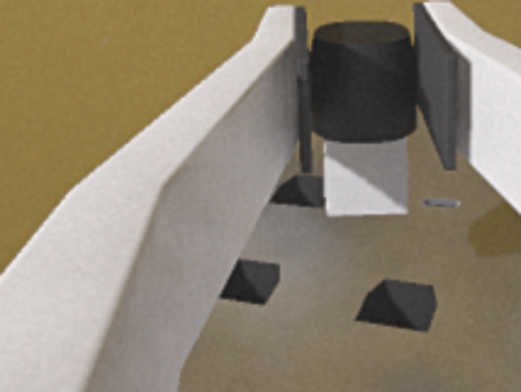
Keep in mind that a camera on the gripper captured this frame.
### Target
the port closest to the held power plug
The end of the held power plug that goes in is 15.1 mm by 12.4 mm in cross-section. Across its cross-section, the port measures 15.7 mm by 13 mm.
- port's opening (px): x=399, y=303
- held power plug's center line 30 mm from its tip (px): x=361, y=52
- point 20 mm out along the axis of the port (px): x=383, y=224
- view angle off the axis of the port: 48.3°
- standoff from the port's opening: 27.9 mm
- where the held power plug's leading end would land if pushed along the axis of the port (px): x=388, y=313

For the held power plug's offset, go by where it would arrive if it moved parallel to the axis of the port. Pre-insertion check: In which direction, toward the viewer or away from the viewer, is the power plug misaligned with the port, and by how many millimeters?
Toward the viewer, 2.0 mm

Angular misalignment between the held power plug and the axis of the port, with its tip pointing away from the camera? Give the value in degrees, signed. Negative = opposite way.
-7.8

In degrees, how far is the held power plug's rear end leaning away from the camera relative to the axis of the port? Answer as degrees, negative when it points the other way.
+7.8

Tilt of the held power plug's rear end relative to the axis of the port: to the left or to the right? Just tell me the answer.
right

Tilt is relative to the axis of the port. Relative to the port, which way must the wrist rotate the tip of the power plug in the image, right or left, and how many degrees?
Right, 10.0 degrees

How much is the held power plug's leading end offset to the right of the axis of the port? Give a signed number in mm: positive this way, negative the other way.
-2.7

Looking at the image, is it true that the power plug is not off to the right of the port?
Yes

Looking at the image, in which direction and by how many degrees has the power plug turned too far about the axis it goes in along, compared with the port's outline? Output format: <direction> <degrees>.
counterclockwise 25.1
